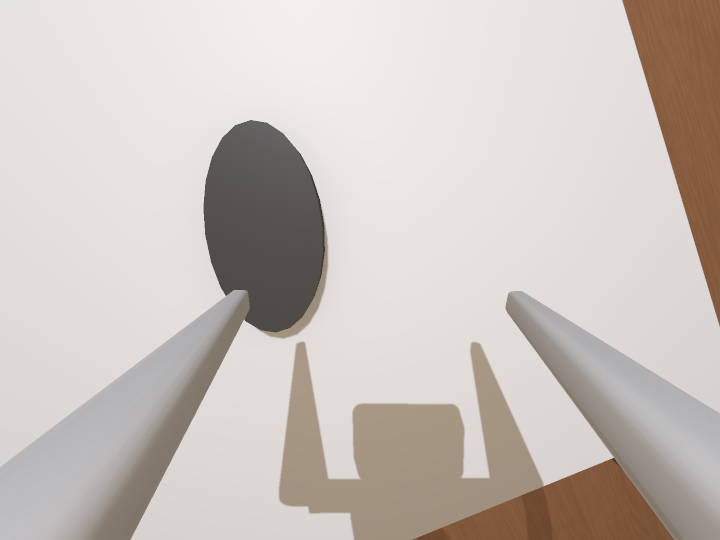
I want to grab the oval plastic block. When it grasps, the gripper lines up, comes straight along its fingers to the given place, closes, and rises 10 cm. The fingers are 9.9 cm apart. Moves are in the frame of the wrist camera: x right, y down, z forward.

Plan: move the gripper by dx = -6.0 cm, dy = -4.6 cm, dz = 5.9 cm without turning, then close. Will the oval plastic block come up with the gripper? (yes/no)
yes

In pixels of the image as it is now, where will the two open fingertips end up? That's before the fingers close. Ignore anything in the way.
[172, 205] and [353, 207]

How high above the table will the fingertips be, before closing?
1.2 cm

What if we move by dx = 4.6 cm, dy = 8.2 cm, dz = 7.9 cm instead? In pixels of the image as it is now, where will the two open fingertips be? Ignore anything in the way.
[366, 425] and [528, 424]

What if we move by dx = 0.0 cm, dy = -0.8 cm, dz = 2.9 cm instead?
[268, 277] and [481, 278]
